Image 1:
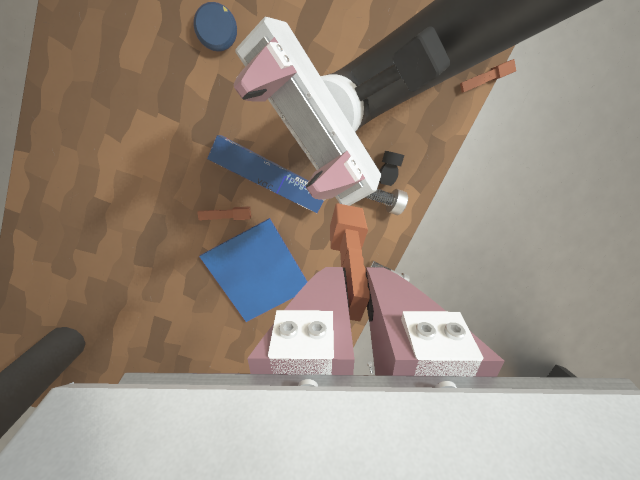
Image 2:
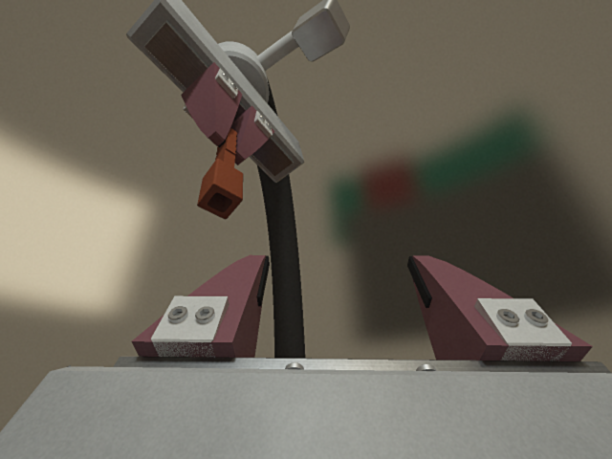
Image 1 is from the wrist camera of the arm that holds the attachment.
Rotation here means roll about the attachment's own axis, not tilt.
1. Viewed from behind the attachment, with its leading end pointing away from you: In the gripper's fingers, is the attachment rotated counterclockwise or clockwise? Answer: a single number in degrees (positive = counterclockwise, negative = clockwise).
-12
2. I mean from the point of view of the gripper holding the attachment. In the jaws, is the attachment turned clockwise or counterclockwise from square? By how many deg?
Clockwise, 12 deg
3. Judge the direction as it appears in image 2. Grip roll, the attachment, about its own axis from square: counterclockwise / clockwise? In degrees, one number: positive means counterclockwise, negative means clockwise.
12
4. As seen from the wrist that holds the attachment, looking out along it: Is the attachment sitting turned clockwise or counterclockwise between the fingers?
Clockwise
